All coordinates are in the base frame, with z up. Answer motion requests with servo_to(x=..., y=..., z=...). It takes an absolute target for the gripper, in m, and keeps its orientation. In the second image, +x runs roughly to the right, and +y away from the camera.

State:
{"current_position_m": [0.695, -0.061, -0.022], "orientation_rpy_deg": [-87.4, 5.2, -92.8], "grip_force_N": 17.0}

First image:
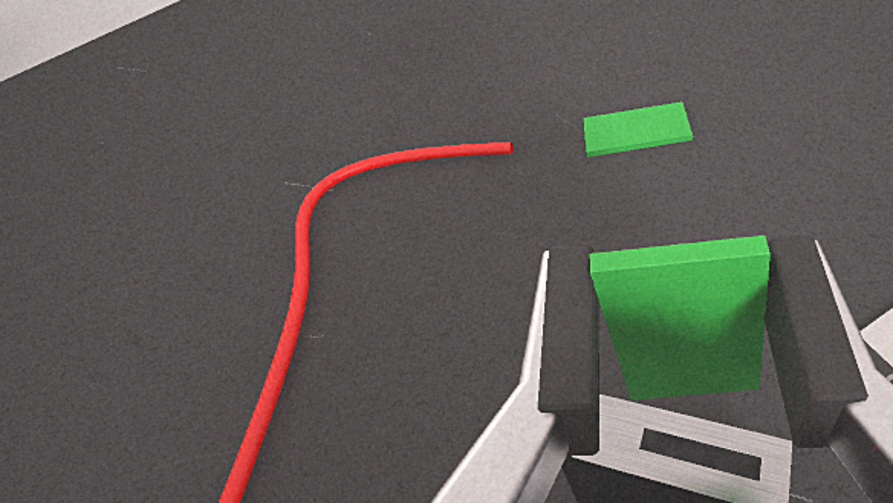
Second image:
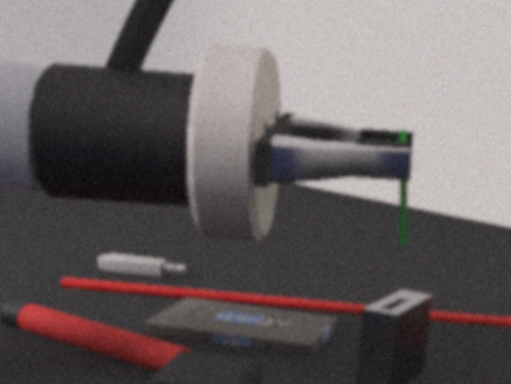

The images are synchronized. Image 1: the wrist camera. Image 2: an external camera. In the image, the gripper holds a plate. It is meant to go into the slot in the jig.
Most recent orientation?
[-87.4, 5.2, -92.8]
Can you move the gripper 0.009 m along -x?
servo_to(x=0.686, y=-0.061, z=-0.022)
